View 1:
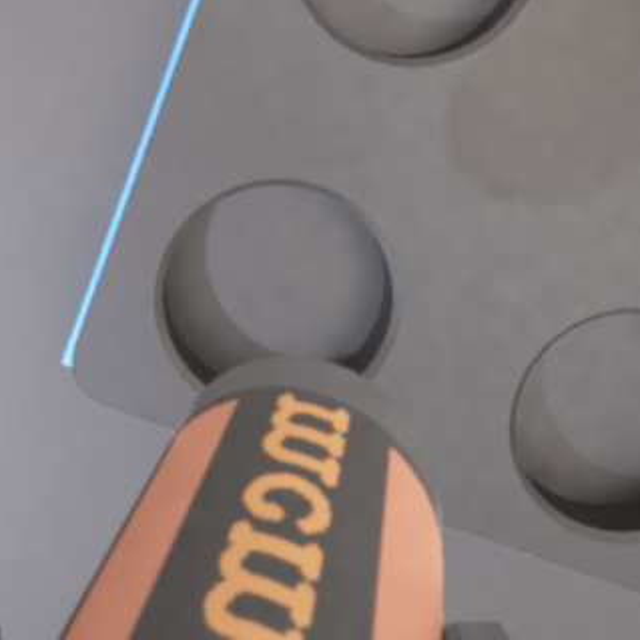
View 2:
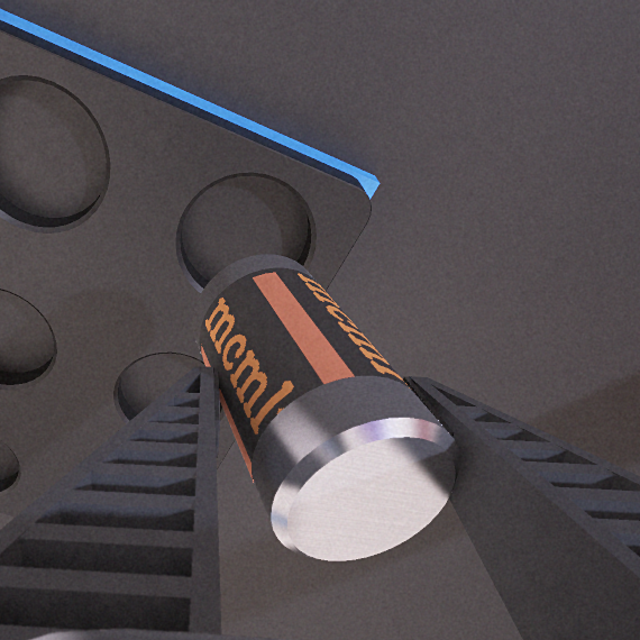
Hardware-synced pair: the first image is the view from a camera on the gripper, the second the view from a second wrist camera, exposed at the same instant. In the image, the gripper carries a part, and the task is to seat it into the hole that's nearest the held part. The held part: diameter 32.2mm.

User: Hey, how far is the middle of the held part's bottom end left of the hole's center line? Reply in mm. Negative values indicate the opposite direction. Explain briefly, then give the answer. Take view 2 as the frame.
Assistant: Leading end at (254, 312), hole at (245, 244)
Gap along the axis ≈ 49.7 mm
Pushed straight in, it lands at (246, 235)
Its miss has a component of 2.4 px right
Scale that way ≈ 3.17 px/mm
Offset = 2.4 / 3.17 = 0.8 mm
Final answer: -0.8
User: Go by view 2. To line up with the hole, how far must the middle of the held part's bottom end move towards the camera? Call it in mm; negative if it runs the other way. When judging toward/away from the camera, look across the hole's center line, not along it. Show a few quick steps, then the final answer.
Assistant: View 2: leading end at (254, 312), hole at (245, 244)
View 1: leading end at (304, 476), hole at (278, 301)
Let g be the gap along the axis, d the offset away from view 2's camera, and s the offset to the right in view 2
s ≈ 0.7 mm
In view 2 it looks 16.5 mm out along the axis: 0.39 g + 0.92 d = 16.5
In view 1 it looks 20.6 mm out along the axis: 0.36 g - 0.93 d - 0.01 s = 20.6
Solving: g = 49.4 mm, d = -3.0 mm
Final answer: -3.0
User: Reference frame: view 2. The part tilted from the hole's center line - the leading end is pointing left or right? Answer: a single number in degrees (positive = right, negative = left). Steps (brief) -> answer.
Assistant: Leading end at (254, 312)
50 mm back along its center line: (334, 443)
If it were straight, that would be at (266, 448)
The difference has a component of 68.2 px right
At about 5.64 px/mm, that's 68.2 / 5.64 = 12.1 mm
Its rear end leans asin(12.1 / 50) = 14° that way, so its leading end points left
Final answer: -14
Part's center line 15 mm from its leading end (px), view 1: (282, 559)
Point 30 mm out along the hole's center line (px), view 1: (292, 378)
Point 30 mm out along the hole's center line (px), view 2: (248, 287)
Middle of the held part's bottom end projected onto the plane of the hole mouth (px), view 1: (277, 318)
